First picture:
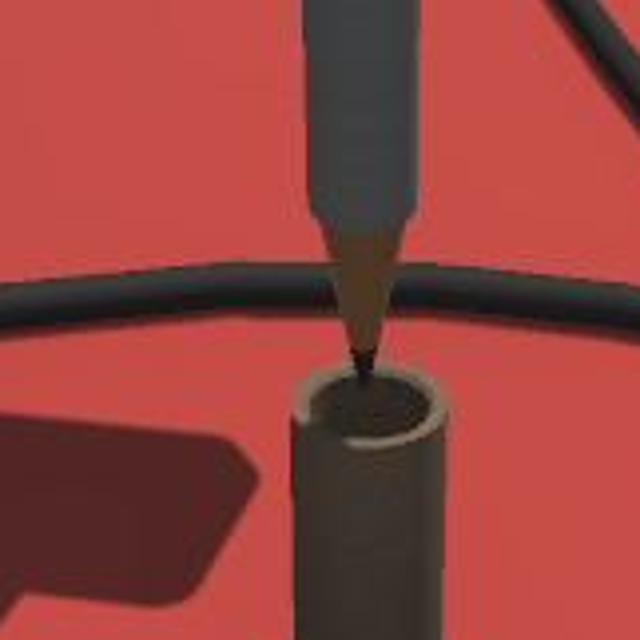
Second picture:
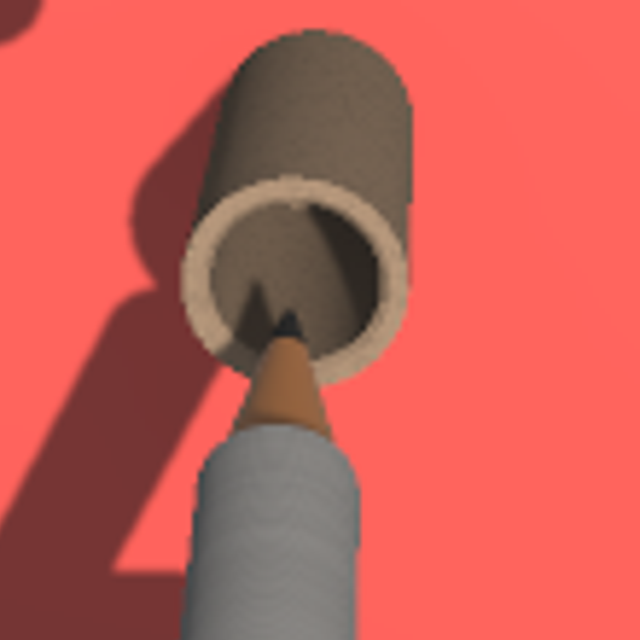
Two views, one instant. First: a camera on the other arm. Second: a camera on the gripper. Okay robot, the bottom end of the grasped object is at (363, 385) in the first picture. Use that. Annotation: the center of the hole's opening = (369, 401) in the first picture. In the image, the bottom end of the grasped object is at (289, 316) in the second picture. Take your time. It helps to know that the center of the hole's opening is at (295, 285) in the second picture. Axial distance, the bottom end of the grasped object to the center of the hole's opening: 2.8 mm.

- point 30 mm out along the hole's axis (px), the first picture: (370, 142)
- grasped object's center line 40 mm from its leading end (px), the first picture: (361, 48)
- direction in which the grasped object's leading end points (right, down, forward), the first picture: [-0.03, 0.80, 0.59]
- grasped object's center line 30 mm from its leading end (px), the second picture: (273, 556)
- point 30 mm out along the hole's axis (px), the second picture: (271, 467)
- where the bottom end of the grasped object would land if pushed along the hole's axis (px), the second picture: (291, 301)
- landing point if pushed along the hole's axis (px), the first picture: (363, 407)
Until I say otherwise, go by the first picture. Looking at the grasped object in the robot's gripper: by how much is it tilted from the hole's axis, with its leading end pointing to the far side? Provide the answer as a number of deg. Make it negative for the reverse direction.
7.2
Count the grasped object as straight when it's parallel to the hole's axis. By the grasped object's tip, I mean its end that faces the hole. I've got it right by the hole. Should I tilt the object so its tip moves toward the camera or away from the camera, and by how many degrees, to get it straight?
Tip toward the camera, 7.2°
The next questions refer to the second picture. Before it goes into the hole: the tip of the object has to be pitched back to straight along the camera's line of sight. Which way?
Away from the lens
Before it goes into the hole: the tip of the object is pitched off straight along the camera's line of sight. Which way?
Toward the lens
